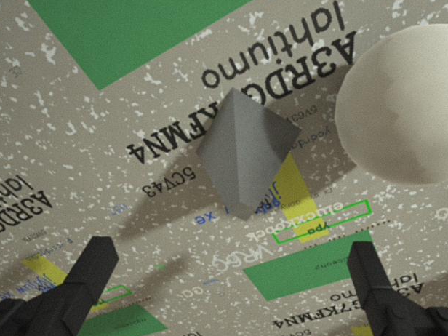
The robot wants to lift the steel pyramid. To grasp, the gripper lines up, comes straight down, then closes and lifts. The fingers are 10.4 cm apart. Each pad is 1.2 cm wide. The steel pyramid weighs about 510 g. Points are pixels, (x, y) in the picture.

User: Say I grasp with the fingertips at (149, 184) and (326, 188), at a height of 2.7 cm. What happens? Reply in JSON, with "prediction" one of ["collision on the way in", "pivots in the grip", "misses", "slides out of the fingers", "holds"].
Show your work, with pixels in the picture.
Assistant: Way in: clear.
The fingers overlap it by 2.9 cm from their tips.
They meet a corner or a slope.
That's too steep for friction to hold.
Answer: {"prediction": "slides out of the fingers"}
